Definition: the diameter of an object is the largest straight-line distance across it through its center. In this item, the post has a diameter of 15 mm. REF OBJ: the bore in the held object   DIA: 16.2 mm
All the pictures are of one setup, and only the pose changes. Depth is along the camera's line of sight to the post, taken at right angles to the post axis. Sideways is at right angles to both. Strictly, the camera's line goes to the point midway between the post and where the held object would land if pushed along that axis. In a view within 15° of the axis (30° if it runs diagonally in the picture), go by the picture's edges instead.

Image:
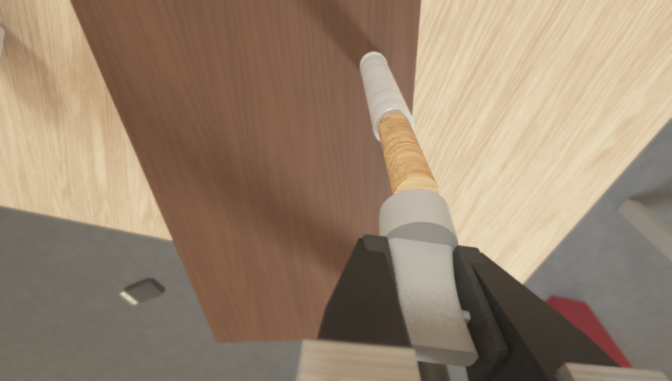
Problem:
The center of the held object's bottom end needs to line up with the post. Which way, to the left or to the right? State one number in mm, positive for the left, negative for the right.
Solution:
-3
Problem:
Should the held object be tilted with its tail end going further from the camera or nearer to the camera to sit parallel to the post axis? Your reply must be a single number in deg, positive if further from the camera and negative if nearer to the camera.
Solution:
-3
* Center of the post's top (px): (416, 195)
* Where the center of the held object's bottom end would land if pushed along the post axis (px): (407, 193)

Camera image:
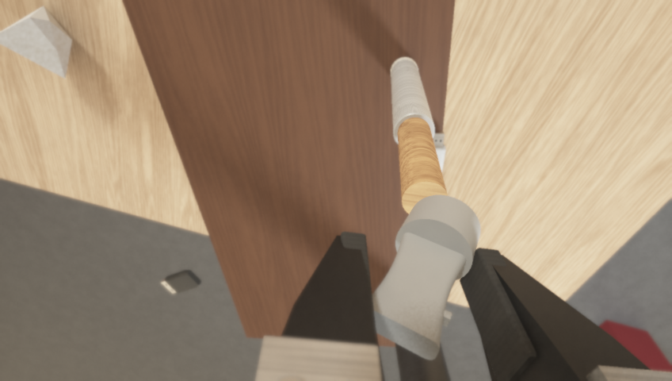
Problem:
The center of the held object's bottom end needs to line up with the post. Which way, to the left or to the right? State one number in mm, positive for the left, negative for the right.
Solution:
4
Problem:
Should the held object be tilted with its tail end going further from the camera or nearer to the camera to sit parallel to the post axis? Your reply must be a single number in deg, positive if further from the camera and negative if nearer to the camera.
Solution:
9
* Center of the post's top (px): (424, 200)
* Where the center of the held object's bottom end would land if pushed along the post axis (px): (439, 204)

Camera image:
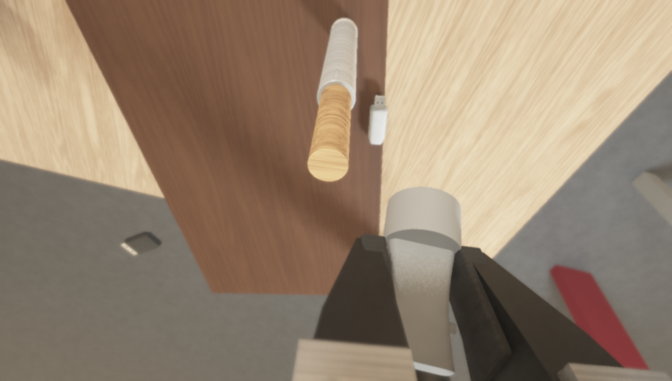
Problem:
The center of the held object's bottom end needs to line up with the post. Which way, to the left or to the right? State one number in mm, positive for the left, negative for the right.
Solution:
31
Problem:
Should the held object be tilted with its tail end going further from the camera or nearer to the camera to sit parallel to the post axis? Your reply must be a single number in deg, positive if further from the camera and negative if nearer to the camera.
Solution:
-12
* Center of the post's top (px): (327, 165)
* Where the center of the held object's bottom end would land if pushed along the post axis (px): (412, 156)

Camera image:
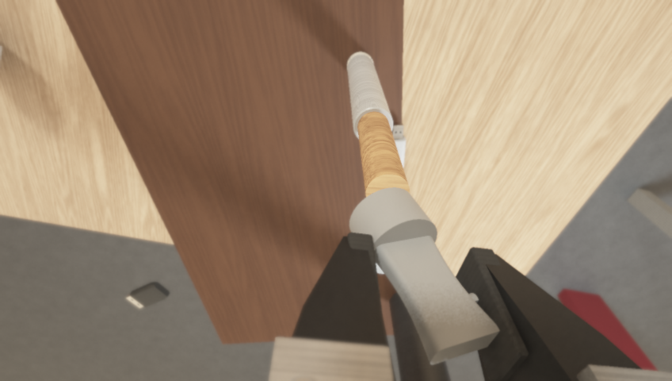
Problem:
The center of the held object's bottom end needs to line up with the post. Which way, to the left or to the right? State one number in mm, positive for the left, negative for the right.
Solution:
-3
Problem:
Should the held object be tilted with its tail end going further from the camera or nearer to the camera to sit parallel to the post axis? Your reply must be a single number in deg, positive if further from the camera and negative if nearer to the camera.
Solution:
-10
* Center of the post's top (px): (387, 192)
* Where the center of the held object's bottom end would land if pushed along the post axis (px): (376, 187)
